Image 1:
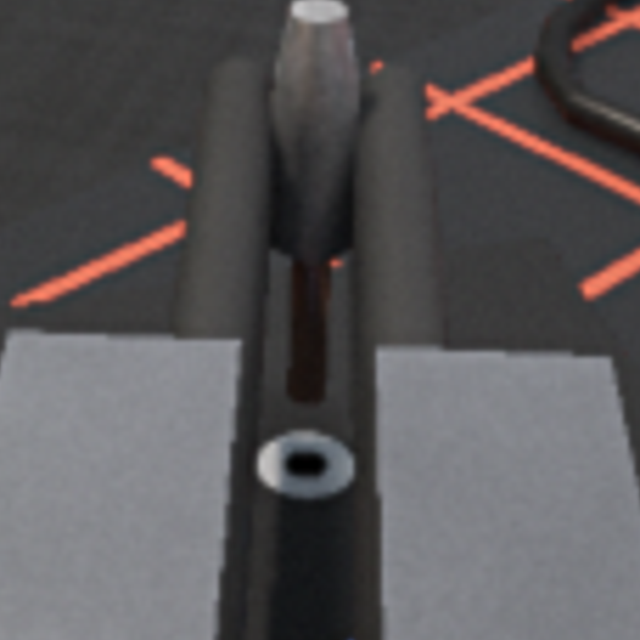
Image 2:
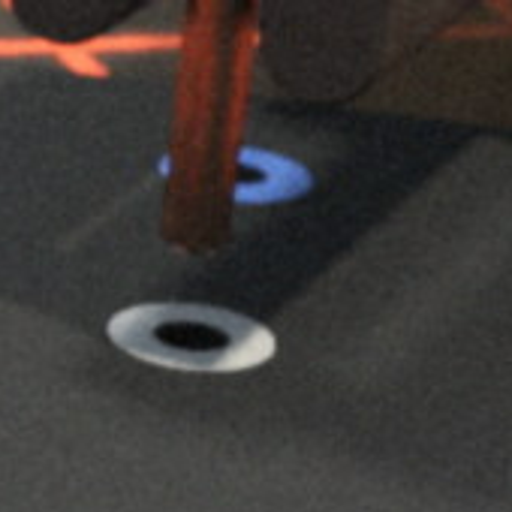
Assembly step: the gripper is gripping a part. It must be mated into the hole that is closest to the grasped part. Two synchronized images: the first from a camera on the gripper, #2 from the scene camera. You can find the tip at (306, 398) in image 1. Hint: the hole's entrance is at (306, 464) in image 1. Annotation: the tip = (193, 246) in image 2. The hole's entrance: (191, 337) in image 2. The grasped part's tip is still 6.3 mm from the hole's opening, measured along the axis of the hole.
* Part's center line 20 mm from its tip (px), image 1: (312, 221)
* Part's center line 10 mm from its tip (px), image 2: (213, 77)
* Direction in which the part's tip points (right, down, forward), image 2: [-0.09, 0.87, 0.48]
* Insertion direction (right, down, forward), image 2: [-0.09, 0.87, 0.48]
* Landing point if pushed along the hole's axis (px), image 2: (181, 347)
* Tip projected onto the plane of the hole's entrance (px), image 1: (304, 452)

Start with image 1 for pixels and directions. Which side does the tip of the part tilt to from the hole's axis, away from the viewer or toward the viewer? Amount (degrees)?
0°

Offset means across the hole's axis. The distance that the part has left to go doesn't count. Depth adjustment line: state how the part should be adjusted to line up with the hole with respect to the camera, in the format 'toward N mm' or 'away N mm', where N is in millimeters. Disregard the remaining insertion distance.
toward 1.9 mm

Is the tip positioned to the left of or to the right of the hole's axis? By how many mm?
0.1 mm left

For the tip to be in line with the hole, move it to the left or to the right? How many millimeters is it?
0.1 mm right
